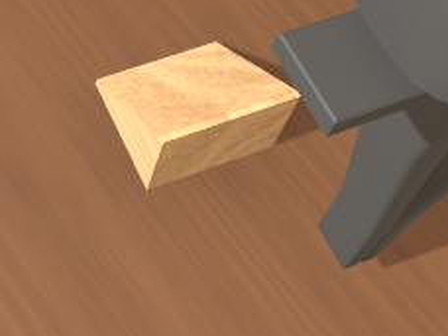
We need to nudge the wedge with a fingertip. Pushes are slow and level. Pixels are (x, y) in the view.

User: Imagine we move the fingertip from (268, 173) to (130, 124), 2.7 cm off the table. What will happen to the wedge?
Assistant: It slides, and turns clockwise by about 30° (seen from above).
